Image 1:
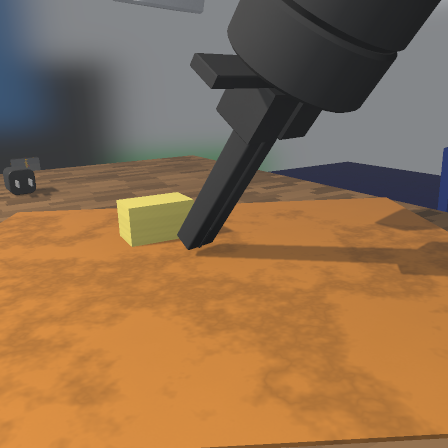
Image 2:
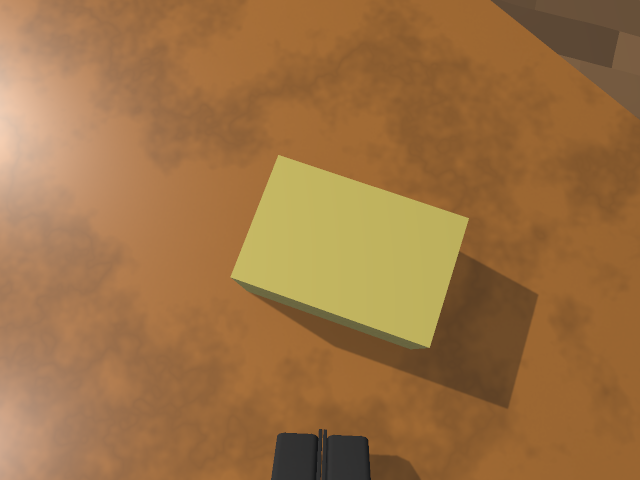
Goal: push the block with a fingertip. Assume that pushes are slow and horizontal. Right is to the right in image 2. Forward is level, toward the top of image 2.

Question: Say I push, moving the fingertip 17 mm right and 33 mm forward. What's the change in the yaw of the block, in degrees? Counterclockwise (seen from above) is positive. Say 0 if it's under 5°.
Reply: 23

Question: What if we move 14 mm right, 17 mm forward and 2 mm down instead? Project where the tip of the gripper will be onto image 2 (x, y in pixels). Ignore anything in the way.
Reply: [379, 376]

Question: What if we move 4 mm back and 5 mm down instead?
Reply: [322, 463]

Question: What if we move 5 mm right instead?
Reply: [345, 450]
